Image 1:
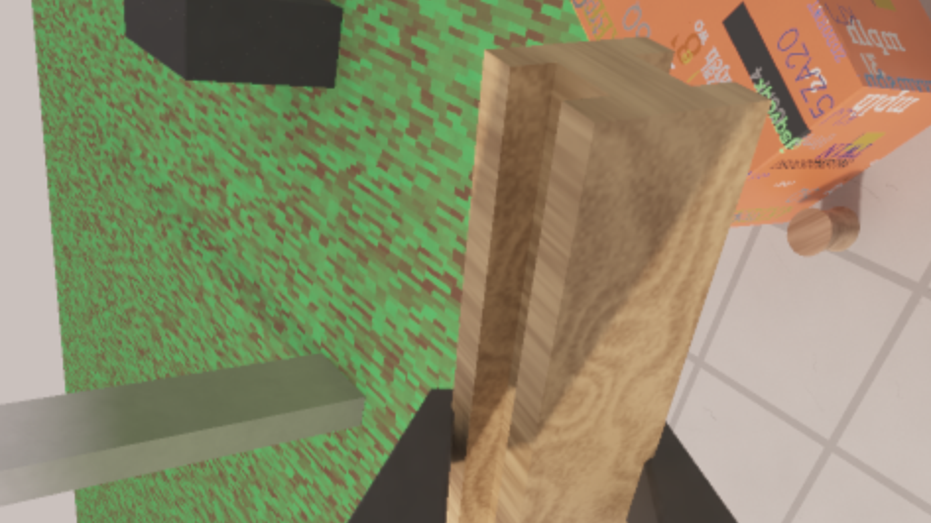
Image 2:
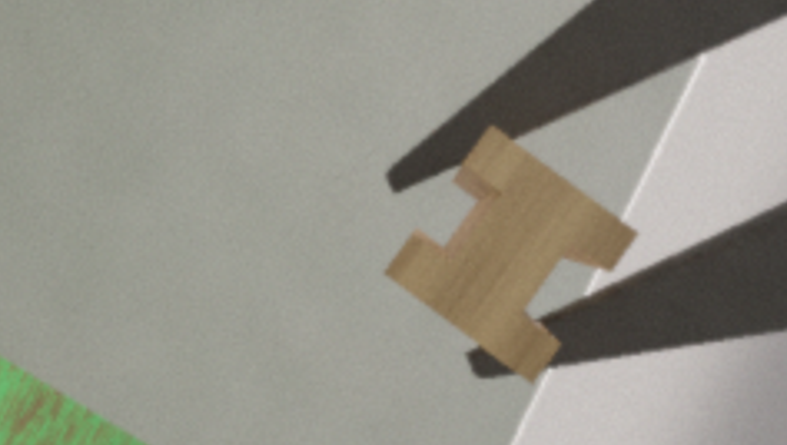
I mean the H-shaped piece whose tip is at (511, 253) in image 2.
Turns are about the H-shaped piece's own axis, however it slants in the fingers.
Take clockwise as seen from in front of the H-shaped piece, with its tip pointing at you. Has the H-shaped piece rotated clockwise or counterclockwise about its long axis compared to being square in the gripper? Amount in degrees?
Counterclockwise, 29°
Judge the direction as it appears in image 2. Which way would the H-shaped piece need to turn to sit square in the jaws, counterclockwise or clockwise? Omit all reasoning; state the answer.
Clockwise
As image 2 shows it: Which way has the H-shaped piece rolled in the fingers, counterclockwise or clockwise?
Counterclockwise
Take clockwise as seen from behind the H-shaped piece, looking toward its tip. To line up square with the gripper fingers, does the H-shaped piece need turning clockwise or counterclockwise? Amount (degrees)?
Counterclockwise, 29°
